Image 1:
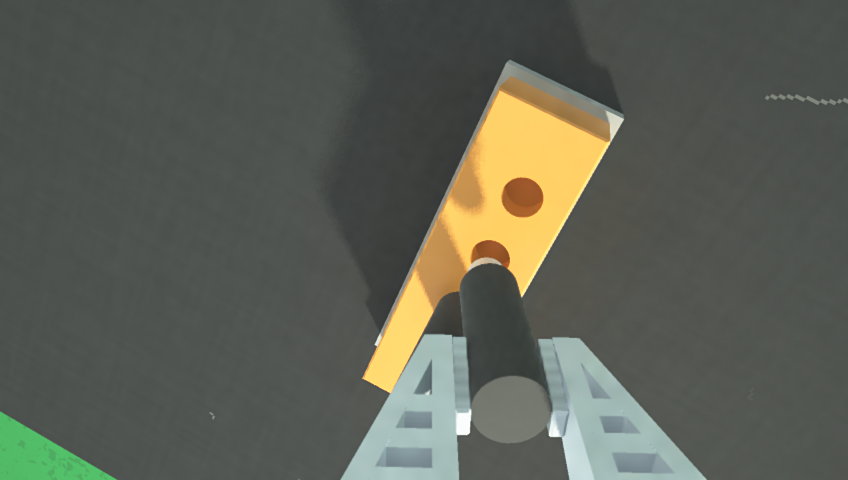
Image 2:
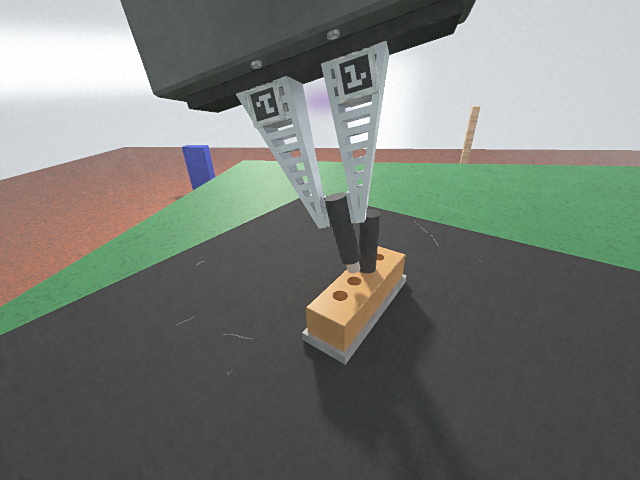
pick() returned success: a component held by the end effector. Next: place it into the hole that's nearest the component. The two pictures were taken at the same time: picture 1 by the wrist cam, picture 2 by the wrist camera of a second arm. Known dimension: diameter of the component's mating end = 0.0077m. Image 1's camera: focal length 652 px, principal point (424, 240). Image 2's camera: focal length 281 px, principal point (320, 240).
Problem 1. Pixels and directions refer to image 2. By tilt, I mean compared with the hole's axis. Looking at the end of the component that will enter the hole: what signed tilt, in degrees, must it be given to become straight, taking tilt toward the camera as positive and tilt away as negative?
-2°
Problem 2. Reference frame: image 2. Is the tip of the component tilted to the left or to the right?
The tip is tilted to the right.
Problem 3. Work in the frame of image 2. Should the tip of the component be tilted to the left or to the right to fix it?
The tip should be tilted to the left.
